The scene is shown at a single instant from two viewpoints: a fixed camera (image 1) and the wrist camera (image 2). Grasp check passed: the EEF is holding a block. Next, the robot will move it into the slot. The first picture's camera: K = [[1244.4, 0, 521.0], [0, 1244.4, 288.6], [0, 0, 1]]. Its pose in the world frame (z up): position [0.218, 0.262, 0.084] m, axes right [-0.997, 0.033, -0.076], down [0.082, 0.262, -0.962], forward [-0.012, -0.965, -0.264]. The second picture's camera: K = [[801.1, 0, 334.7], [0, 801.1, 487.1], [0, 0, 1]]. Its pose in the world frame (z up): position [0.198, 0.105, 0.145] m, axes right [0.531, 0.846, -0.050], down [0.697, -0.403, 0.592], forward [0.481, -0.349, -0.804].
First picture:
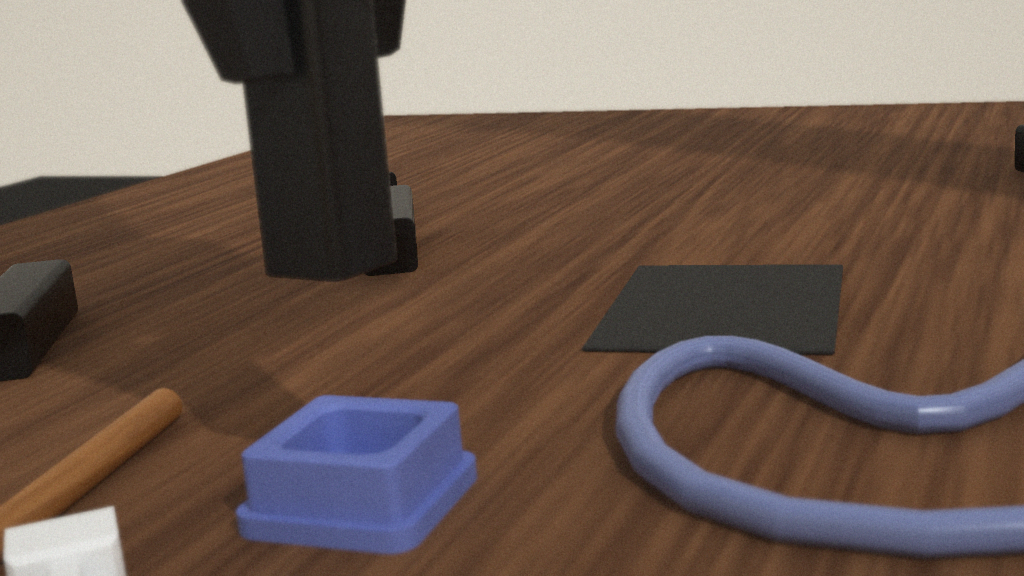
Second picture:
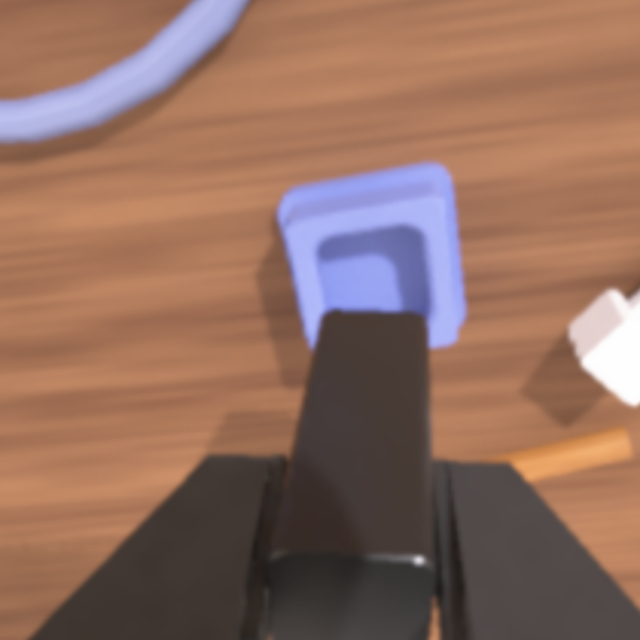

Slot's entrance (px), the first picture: (353, 427)
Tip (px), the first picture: (332, 268)
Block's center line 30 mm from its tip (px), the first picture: (310, 70)
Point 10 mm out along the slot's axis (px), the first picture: (346, 367)
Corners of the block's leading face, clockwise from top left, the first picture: (259, 276), (325, 254), (403, 259), (339, 282)
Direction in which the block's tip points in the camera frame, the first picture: [0.07, 0.97, 0.23]
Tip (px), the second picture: (372, 358)
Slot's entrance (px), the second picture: (374, 286)
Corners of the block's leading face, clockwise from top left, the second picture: (319, 306), (430, 311), (422, 407), (319, 402)
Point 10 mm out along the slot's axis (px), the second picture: (373, 310)
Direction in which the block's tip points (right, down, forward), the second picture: [0.08, -0.60, 0.80]
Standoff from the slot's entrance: 26.1 mm
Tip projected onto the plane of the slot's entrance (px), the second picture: (374, 288)
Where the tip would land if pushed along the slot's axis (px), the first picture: (351, 427)

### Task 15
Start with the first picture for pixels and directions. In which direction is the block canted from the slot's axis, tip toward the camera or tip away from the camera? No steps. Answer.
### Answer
Toward

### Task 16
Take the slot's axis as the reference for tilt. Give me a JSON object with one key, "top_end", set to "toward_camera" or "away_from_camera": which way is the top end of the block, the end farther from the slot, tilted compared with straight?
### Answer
{"top_end": "away_from_camera"}

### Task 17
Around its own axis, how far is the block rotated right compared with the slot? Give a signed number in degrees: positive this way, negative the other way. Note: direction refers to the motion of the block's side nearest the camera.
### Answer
-11

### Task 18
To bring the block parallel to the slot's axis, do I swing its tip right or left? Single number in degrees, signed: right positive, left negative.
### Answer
1
